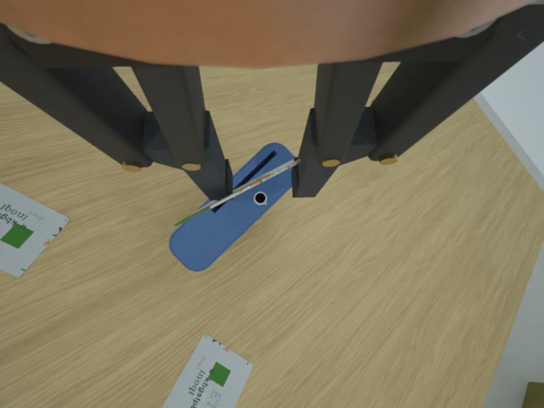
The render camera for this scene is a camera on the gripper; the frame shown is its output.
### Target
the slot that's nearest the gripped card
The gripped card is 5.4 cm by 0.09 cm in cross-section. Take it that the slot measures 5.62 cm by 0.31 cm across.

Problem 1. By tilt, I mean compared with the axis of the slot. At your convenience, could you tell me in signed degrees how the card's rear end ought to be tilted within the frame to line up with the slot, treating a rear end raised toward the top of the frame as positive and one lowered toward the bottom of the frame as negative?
+5.2°

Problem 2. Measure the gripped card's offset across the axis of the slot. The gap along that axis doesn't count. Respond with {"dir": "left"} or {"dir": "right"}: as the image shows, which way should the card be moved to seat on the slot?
{"dir": "left"}

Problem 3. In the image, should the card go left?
Yes

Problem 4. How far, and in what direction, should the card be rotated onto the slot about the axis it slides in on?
16.3 degrees counterclockwise

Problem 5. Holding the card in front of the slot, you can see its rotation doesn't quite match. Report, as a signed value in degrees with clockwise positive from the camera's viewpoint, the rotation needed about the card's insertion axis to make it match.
-16.3 degrees

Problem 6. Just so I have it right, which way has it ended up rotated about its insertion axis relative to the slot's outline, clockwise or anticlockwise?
Clockwise

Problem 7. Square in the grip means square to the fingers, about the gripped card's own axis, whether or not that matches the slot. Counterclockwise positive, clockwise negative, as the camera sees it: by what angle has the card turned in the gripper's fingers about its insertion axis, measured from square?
25.6°

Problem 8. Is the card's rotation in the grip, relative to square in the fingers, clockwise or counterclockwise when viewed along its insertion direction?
Counterclockwise

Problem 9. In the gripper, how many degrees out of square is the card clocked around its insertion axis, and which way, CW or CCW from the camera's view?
25.6° CCW
